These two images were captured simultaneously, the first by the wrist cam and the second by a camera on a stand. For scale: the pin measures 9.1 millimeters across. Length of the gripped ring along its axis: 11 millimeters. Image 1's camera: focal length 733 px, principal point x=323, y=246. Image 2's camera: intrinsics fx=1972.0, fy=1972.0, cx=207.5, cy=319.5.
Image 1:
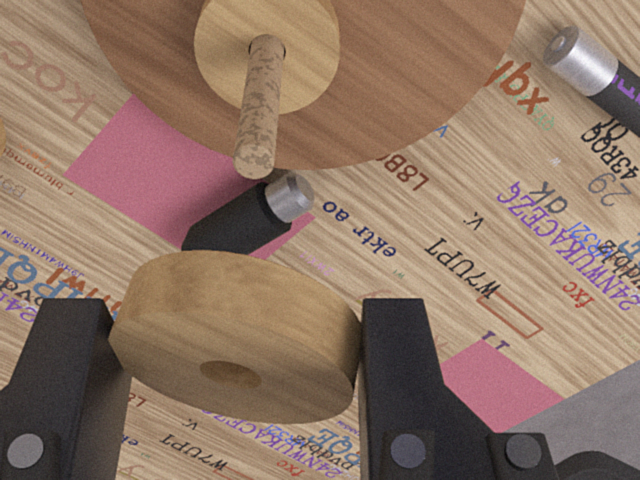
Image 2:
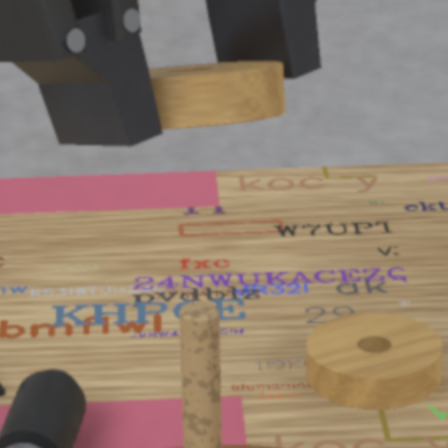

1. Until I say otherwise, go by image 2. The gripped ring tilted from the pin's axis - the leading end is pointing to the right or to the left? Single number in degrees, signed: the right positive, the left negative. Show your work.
Leading end at x=193, y=119
10 mm back along its center line: x=190, y=73
If it were straight, that would be at x=192, y=76
The difference has a component of 2.4 px to the left
At about 4.68 px/mm, that's 2.4 / 4.68 = 0.5 mm
Its rear end leans asin(0.5 / 10) = 3° that way, so its leading end points to the right
Answer: +3
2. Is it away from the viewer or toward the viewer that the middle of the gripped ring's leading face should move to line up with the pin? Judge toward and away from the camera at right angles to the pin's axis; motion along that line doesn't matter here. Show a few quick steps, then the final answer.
Image 2: leading end at x=193, y=119, pin at x=199, y=309
Image 1: leading end at x=246, y=317, pin at x=253, y=163
Let g be the gap along the axis, d the offset away from image 2's camera, and s the offset to the right in image 2
s ≈ -0.2 mm
In image 2 it looks 40.8 mm out along the axis: 0.88 g + 0.47 d = 40.8
In image 1 it looks 2.1 mm across the axis (right is positive): -0.58 d - 0.81 s = 2.1
Solving: g = 48.1 mm, d = -3.3 mm
Answer: away
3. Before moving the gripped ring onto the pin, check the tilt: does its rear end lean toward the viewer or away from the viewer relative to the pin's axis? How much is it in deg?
18° away
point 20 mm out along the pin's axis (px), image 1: x=245, y=221
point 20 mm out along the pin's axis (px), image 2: x=197, y=230
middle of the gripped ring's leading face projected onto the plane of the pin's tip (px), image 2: x=198, y=316
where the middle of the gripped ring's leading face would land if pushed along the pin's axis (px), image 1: x=263, y=155
